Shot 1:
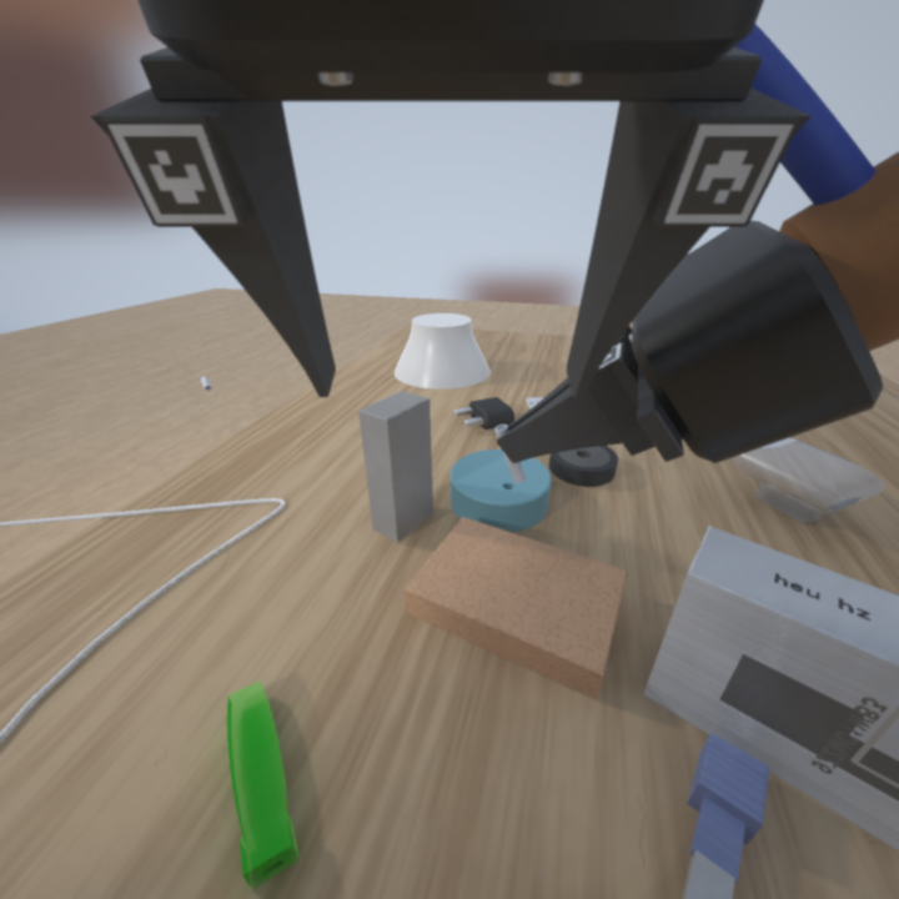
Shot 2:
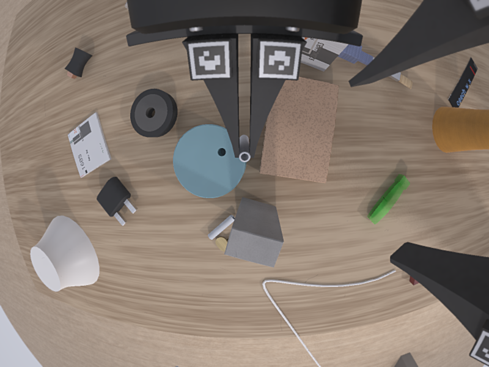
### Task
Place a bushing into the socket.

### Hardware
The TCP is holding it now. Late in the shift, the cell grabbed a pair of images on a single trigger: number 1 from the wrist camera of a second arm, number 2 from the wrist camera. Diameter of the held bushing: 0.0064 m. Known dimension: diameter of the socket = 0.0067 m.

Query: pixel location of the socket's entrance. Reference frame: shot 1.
[508, 486]
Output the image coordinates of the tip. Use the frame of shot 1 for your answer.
[520, 479]
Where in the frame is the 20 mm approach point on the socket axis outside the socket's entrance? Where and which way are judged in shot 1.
[510, 456]
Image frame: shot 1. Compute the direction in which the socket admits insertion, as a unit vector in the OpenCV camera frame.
[0.01, 0.87, 0.49]
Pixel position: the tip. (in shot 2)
[244, 139]
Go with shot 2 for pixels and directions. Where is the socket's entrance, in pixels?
[221, 152]
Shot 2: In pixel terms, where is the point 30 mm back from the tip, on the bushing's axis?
[244, 156]
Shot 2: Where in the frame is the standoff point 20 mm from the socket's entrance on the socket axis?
[216, 153]
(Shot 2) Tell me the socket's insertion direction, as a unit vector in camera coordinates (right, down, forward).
[0.07, -0.18, 0.98]
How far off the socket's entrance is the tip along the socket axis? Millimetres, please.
18.9 mm
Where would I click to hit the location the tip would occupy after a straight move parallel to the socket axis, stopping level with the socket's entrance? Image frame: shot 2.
[245, 139]
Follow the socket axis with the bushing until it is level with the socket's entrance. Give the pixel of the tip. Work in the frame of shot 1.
[517, 508]
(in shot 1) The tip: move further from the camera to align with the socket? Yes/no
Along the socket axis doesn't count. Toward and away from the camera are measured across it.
yes
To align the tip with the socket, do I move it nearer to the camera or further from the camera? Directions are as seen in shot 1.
further
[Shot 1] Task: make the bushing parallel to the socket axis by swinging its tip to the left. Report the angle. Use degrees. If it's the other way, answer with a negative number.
21
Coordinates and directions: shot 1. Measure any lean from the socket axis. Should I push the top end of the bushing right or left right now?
Right
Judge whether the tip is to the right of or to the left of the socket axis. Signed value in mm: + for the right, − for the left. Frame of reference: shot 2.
19.2
